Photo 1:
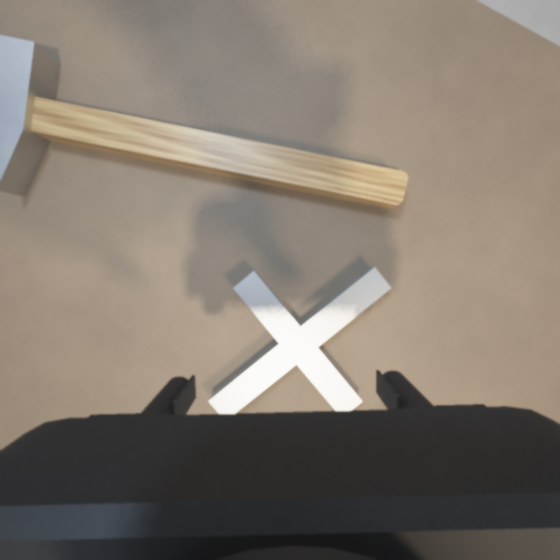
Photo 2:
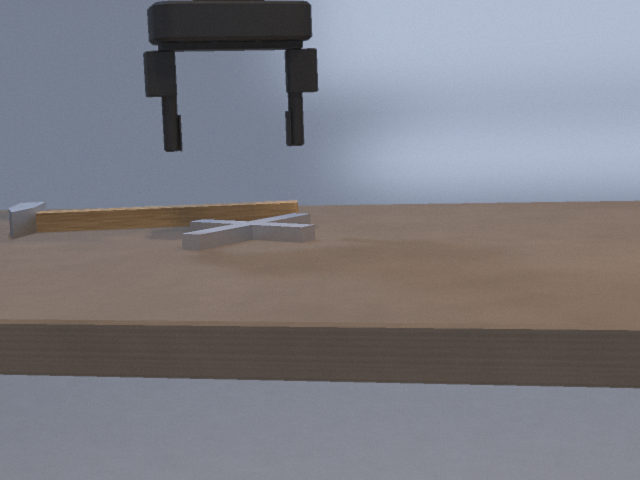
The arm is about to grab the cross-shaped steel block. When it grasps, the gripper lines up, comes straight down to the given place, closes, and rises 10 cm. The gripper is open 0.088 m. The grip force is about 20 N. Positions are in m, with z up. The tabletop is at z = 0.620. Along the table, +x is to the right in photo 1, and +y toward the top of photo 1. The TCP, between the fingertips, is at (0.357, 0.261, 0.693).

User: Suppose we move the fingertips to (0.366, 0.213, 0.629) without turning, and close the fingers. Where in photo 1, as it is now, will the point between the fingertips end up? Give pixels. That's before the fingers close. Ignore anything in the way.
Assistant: (296, 412)

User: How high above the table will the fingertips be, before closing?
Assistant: 0.009 m

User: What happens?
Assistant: A finger hits the cross-shaped steel block on the way in.

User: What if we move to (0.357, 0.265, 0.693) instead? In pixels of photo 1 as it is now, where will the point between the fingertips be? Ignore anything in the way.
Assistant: (285, 376)

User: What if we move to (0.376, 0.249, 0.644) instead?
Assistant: (314, 371)
